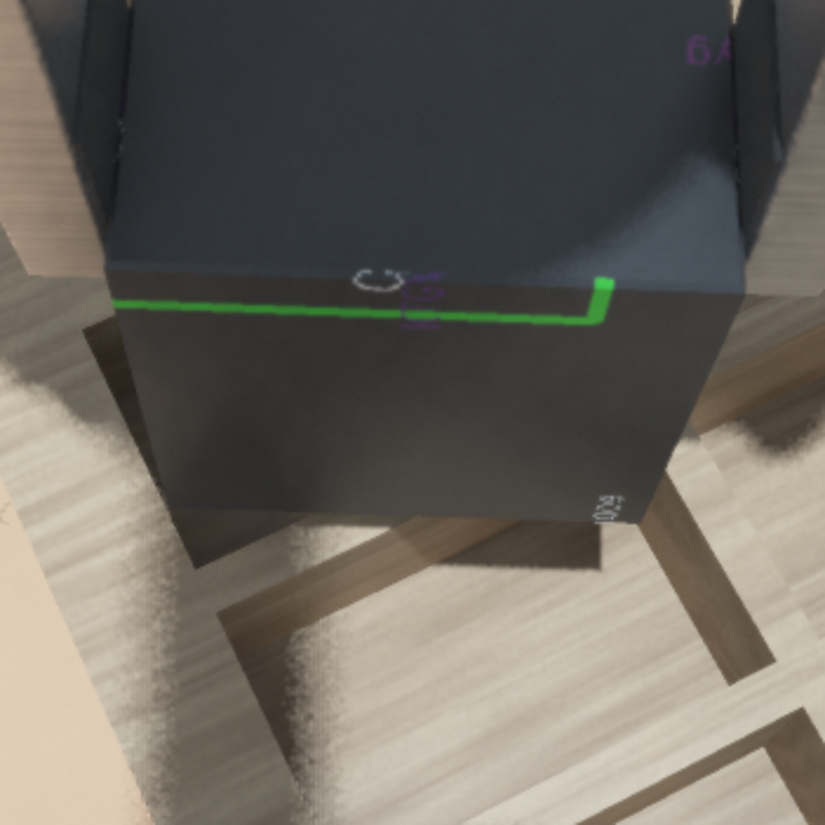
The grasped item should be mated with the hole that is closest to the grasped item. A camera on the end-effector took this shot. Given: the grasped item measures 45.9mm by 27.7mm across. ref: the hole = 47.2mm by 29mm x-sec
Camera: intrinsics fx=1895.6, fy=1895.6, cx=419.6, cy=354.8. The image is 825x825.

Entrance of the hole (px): [345, 352]
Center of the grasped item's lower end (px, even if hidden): [408, 385]
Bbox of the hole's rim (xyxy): [81, 153, 610, 570]
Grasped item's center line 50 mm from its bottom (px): [428, 137]
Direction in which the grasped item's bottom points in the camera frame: [-0.04, 0.39, 0.92]
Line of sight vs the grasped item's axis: 22°
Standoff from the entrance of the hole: 5.9 mm
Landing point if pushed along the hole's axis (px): [408, 406]

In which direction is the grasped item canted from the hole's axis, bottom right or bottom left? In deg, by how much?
Left, 1°

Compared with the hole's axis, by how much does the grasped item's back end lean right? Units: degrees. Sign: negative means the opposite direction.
1

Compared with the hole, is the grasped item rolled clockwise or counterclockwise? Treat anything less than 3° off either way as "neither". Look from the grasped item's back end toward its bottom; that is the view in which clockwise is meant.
Clockwise

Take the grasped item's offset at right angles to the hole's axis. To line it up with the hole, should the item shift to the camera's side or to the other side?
the other side

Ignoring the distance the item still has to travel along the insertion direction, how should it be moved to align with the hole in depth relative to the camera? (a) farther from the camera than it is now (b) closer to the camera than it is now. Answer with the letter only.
a
